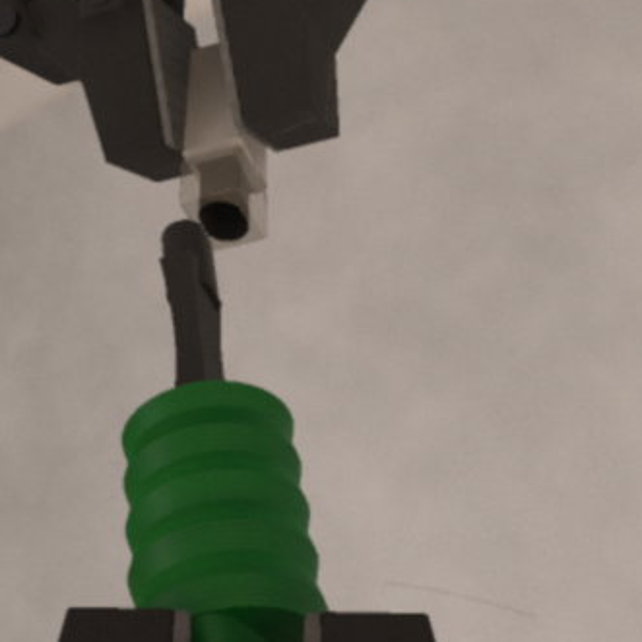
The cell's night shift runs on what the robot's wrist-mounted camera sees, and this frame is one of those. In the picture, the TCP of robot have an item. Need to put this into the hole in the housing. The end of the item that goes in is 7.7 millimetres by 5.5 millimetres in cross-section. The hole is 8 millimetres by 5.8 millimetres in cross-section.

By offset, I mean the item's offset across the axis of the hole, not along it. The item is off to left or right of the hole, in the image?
Left
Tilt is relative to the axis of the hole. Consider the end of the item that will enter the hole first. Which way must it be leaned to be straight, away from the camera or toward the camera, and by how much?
Toward the camera, 3°
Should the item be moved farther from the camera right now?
Yes
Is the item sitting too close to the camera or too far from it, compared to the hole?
Too close
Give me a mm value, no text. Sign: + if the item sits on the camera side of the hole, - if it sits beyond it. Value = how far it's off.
2
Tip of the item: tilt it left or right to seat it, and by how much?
Right by 8°
